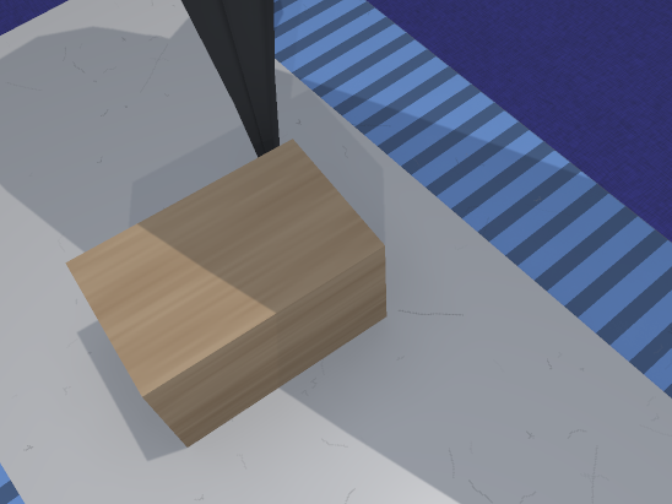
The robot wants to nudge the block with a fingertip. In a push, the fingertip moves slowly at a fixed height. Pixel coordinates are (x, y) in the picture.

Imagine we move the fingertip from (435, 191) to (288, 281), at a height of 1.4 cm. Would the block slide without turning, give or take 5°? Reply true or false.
true
